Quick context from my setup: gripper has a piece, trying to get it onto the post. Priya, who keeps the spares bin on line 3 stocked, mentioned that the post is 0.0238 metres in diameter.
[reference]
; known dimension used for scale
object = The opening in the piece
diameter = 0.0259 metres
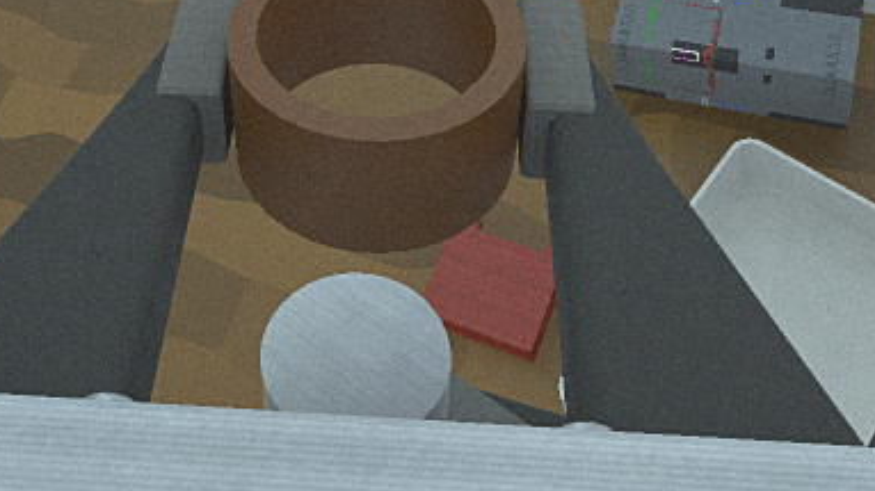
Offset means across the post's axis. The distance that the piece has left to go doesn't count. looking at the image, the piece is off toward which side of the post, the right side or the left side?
the right side
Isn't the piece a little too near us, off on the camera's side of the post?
No
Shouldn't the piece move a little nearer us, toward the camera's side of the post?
Yes
